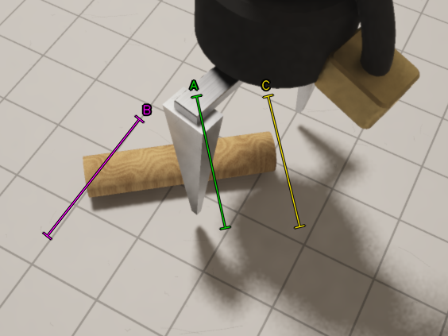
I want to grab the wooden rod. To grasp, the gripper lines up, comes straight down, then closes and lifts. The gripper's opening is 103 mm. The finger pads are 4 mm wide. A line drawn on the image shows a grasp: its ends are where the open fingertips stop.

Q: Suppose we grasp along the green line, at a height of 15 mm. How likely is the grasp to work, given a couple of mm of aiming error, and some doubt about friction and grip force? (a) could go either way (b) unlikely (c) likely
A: c
